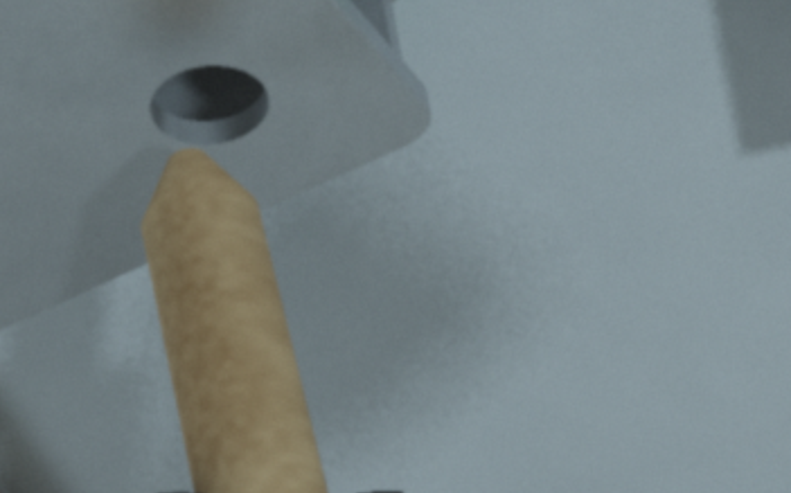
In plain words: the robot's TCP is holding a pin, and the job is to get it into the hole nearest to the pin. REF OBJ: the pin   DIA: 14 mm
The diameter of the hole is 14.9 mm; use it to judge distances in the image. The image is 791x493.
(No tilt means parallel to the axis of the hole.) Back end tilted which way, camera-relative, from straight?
Away from the camera.

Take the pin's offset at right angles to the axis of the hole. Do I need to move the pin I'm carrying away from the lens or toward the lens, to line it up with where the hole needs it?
I need to move it away from the lens.

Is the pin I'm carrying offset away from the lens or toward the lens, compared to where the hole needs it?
It's offset toward the lens.

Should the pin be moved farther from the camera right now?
Yes

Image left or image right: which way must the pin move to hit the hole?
Image right

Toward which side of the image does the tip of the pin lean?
Left
